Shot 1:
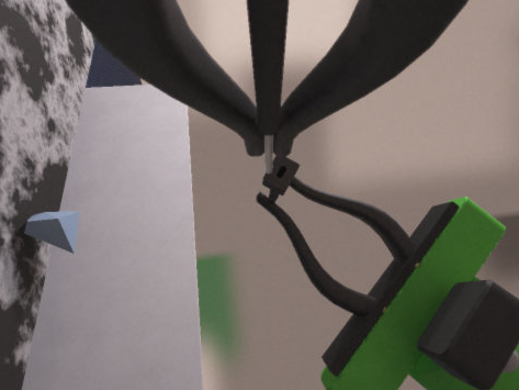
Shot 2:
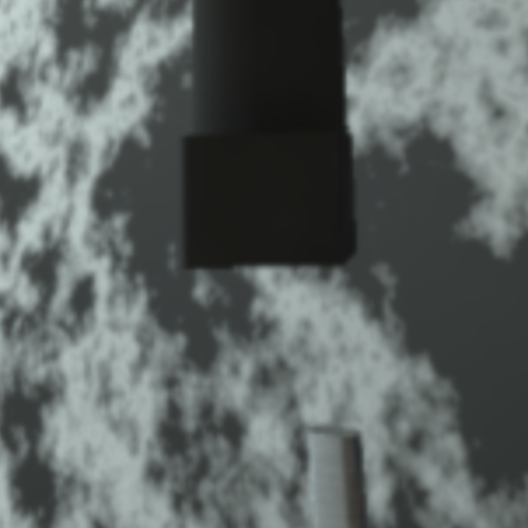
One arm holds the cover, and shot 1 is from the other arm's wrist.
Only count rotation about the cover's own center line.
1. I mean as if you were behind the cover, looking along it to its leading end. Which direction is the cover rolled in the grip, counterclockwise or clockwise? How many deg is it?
Clockwise, 10.2°
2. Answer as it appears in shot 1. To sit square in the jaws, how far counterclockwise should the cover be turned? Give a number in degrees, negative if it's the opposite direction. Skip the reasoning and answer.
-10.2
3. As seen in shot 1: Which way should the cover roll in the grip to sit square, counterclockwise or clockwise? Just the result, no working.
Clockwise
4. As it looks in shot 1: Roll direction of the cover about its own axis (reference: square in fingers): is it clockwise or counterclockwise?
Counterclockwise
